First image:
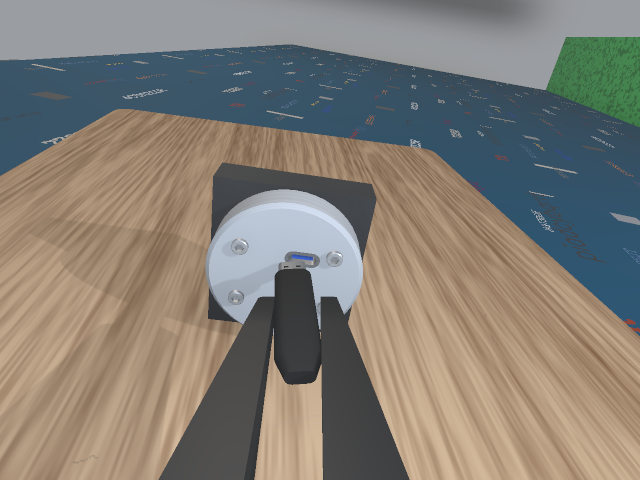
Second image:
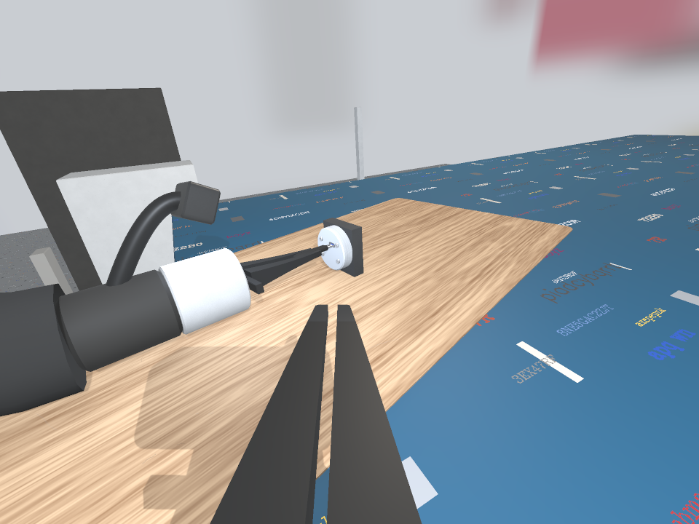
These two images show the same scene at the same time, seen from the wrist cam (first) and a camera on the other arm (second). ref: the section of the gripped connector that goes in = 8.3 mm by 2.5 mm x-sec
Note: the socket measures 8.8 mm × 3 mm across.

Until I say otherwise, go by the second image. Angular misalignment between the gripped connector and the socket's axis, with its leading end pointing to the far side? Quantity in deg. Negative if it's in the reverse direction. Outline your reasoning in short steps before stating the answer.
If it were straight, the gripped connector would be seen about 58° from end-on
It's seen about 53° from end-on
Its back end leans 58 - 53 = 5° to the near side, so its leading end points to the far side
Answer: +5

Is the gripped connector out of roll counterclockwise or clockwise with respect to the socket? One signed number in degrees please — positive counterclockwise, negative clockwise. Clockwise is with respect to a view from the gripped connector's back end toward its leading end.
+9

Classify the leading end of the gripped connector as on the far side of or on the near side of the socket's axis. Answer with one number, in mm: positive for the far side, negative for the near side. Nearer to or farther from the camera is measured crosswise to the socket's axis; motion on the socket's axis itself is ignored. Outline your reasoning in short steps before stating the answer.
The second image: leading end at (330, 245), socket at (331, 244)
The first image: leading end at (291, 264), socket at (302, 259)
Let g be the gap along the axis, d the offset away from the second image's camera, and s the offset downward in the second image
s ≈ 0.5 mm
In the second image it looks 2.3 mm out along the axis: 0.85 g + 0.53 d = 2.3
In the first image it looks -3.1 mm across the axis (right is positive): -0.93 d + 0.37 s = -3.1
Solving: g = 0.5 mm, d = 3.5 mm
Answer: +3.5

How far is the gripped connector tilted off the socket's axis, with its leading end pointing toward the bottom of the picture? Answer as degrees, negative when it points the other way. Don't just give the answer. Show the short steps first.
Leading end at (330, 245)
20 mm back along its center line: (315, 250)
If it were straight, that would be at (315, 251)
The difference has a component of 0.1 px toward the top of the picture
At about 0.94 px/mm, that's 0.1 / 0.94 = 0.1 mm
Its back end leans asin(0.1 / 20) = 0° that way
Answer: 0
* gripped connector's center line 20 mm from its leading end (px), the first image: (294, 301)
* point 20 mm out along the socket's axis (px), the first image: (299, 297)
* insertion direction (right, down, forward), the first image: [-0.01, -0.46, 0.89]
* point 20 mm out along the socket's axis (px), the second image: (316, 250)
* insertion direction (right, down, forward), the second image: [0.77, -0.31, 0.56]
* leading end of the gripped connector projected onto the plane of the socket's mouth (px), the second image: (330, 245)
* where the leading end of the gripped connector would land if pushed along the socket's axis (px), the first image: (292, 263)

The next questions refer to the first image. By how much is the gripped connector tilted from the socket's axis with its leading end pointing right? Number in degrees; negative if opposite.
-5

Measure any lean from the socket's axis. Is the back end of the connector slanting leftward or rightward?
It slants rightward.
